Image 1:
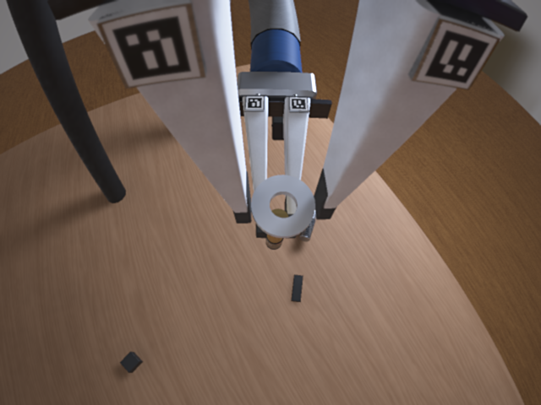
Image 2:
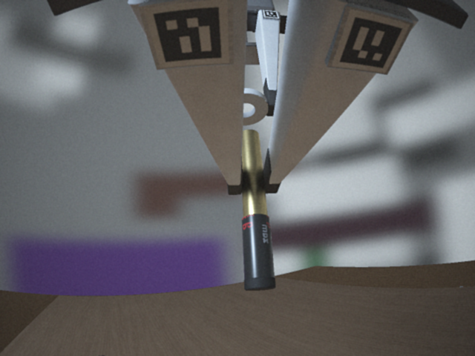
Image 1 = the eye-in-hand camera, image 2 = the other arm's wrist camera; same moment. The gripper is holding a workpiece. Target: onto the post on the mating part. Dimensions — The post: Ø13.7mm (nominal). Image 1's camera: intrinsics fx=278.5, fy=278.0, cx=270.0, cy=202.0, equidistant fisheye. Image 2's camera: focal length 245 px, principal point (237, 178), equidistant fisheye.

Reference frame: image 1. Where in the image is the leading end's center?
(282, 207)

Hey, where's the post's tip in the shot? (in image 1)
(278, 219)

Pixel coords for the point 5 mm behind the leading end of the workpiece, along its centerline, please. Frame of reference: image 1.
(283, 204)

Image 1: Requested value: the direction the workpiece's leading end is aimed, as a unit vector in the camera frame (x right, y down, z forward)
[-0.04, 0.31, 0.95]

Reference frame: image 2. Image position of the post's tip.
(249, 135)

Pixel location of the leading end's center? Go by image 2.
(245, 110)

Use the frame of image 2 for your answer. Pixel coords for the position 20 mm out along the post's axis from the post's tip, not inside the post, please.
(247, 115)

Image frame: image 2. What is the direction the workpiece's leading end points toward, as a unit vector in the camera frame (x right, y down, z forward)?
[0.06, 0.87, -0.49]

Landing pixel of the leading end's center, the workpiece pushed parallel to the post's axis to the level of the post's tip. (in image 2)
(246, 135)

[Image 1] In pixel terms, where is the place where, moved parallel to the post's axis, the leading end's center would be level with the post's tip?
(280, 217)

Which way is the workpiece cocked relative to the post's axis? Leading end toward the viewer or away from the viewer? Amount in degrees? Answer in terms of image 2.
1° away

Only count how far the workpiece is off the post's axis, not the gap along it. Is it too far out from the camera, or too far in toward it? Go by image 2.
Too far in toward the camera, 1 mm.

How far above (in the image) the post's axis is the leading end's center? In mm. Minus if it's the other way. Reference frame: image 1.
1

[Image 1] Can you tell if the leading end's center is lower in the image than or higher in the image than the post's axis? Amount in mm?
1 mm higher

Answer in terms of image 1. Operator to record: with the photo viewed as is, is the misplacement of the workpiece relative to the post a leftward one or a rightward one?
Rightward

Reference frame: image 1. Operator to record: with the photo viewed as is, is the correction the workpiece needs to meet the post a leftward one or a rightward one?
Leftward
